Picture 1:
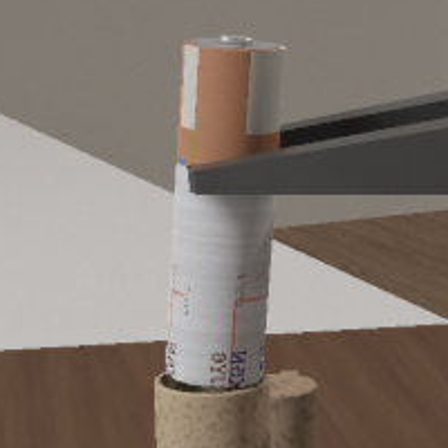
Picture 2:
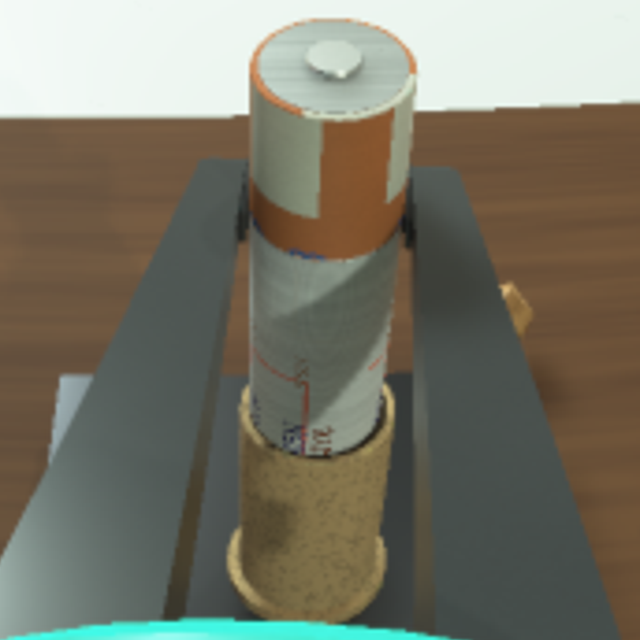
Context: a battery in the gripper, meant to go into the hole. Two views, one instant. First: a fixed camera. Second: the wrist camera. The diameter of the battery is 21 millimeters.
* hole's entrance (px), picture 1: (211, 378)
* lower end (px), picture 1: (213, 374)
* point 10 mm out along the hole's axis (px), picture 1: (210, 333)
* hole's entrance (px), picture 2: (318, 406)
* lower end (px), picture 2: (314, 404)
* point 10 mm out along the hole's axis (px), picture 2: (320, 364)
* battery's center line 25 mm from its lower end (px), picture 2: (321, 303)
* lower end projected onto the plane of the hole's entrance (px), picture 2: (314, 408)
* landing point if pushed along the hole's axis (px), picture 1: (213, 379)
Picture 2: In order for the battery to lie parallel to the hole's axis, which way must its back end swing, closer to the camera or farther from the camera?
farther
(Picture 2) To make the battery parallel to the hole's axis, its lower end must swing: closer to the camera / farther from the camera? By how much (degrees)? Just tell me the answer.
5° closer
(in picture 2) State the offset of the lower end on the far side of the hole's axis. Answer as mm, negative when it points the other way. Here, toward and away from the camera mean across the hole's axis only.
-0.5
